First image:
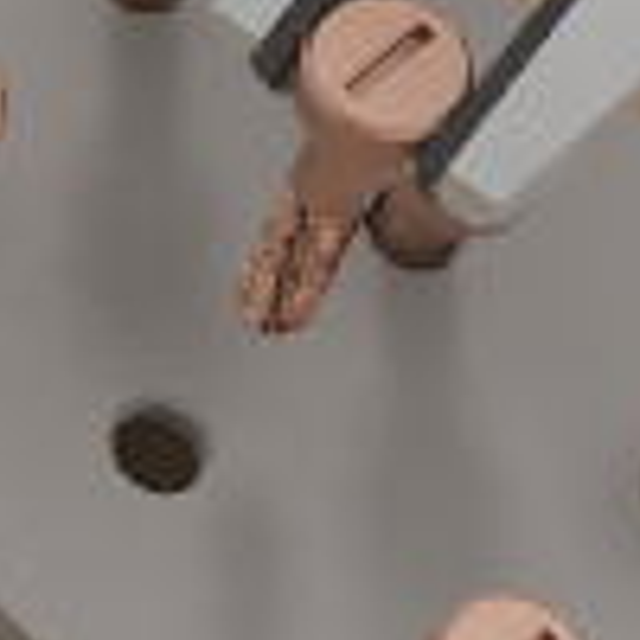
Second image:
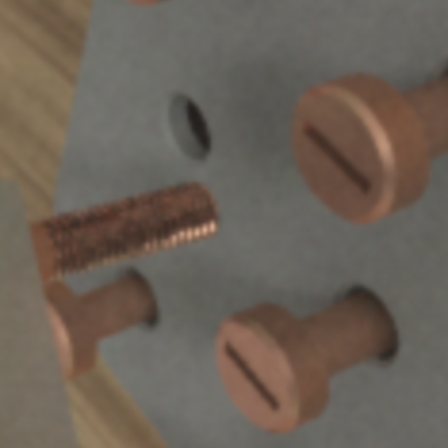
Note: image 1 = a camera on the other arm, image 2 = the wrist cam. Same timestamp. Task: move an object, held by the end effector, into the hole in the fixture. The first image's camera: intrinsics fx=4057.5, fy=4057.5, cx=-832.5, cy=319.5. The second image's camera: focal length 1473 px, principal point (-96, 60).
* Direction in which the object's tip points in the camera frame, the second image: [0.89, -0.17, 0.42]
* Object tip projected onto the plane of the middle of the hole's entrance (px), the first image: (246, 340)
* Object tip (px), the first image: (274, 304)
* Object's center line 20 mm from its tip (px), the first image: (347, 149)
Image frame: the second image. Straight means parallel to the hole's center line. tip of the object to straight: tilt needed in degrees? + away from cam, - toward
-3°
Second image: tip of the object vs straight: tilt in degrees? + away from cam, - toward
+3°
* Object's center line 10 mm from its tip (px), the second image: (101, 235)
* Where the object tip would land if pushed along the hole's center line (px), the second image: (255, 189)
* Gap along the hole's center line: 5.6 mm
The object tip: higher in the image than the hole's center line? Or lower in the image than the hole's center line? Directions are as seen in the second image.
Lower
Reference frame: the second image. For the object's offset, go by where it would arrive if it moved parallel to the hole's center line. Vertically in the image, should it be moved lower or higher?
Higher
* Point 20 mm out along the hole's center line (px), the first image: (262, 316)
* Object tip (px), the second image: (201, 209)
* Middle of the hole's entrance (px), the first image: (162, 446)
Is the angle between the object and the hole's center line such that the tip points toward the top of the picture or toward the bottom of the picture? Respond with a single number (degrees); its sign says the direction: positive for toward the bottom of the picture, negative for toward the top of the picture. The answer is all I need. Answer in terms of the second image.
6
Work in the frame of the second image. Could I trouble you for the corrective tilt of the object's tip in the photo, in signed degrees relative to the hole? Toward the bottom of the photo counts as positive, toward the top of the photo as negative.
-6°
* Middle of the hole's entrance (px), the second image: (184, 129)
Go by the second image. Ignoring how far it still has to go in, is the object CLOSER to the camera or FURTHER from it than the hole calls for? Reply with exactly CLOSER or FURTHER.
CLOSER
